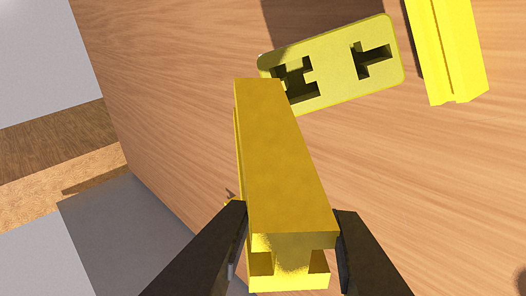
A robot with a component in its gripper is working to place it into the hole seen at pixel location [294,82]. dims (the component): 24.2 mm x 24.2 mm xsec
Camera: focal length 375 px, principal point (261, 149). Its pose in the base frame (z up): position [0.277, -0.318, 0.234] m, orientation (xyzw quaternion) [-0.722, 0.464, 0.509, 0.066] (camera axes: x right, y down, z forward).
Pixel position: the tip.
(255, 98)
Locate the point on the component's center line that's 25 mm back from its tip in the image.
(260, 119)
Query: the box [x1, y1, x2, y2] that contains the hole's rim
[270, 56, 319, 107]
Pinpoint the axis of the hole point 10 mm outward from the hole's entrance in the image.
(294, 83)
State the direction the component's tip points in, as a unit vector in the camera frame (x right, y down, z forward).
[-0.10, -0.53, 0.84]
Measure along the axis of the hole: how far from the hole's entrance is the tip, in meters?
Can't tell exactly from nearly end-on: about 0.0370 to 0.0630 m. A side view would settle it.
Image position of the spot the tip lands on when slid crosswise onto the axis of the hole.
(292, 89)
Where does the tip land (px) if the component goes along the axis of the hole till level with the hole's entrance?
(265, 90)
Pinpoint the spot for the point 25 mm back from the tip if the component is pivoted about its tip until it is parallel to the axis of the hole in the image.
(249, 105)
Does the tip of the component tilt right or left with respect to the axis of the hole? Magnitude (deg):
12.3° left
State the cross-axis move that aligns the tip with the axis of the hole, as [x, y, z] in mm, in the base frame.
[6.8, -11.2, -15.6]
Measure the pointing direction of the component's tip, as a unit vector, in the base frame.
[-0.19, 0.84, -0.52]
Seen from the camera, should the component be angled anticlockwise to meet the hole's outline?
Yes
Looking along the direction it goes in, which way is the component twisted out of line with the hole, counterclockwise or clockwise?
It's twisted 21.9° clockwise out of line.
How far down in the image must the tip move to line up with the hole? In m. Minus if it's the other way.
-0.0054
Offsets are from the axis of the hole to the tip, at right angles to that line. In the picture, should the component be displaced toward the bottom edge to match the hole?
No
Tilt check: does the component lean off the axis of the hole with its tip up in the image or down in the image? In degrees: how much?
17.3° up
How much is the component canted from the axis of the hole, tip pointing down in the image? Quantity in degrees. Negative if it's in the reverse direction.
-17.3
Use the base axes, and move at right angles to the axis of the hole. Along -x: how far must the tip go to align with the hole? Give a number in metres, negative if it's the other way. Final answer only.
-0.0068
